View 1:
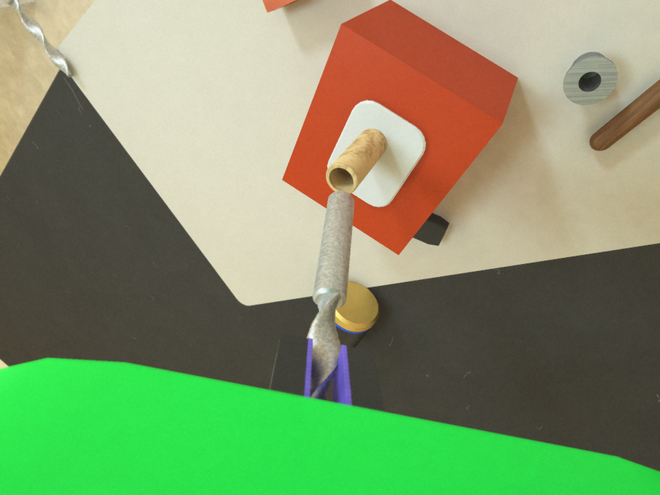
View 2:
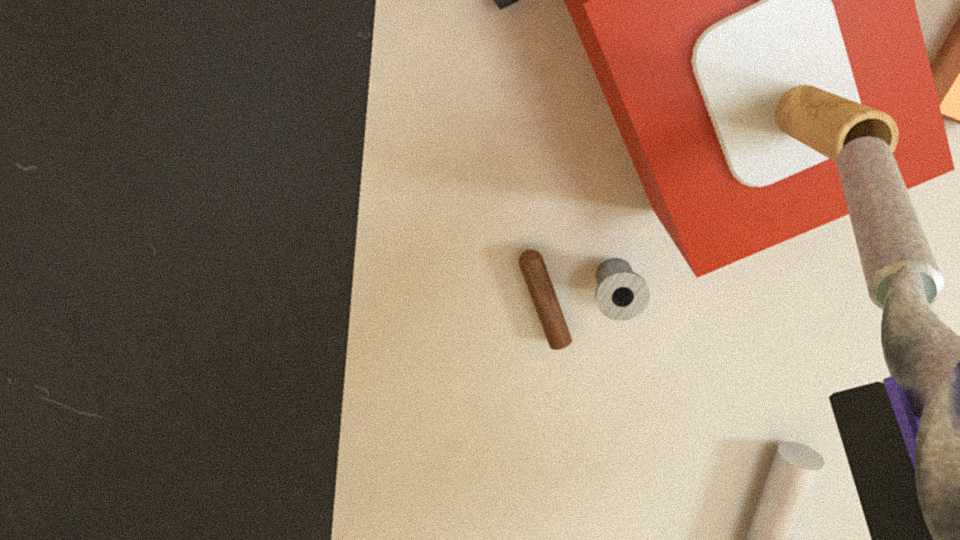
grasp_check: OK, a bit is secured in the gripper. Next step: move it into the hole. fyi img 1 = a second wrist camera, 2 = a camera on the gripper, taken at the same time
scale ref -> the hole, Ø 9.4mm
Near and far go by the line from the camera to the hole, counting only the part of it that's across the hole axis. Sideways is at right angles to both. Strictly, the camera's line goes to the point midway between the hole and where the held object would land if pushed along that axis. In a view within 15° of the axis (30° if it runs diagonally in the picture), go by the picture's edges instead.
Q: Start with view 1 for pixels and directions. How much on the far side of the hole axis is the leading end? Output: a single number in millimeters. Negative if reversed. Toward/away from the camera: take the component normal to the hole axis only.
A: 0
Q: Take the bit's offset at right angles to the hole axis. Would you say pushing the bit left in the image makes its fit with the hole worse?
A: No
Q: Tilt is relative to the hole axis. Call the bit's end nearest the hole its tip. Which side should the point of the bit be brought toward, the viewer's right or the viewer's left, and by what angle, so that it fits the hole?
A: The viewer's right, 19°
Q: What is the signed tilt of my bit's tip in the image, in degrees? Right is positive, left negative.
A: -19°
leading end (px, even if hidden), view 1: (341, 200)
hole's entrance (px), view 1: (341, 179)
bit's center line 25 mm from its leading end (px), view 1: (335, 251)
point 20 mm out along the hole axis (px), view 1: (316, 208)
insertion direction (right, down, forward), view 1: [0.41, -0.57, 0.71]
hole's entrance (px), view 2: (867, 142)
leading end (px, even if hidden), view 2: (863, 157)
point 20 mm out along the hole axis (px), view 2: (924, 168)
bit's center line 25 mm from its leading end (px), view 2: (884, 223)
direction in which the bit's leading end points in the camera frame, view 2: [0.30, -0.55, 0.78]
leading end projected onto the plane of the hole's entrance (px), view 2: (843, 147)
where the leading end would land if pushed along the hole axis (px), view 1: (350, 188)
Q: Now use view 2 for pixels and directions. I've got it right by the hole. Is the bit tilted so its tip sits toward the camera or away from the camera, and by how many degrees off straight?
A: Tip away from the camera, 11°
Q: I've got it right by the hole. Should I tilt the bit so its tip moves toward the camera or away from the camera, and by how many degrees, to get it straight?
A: Tip toward the camera, 11°
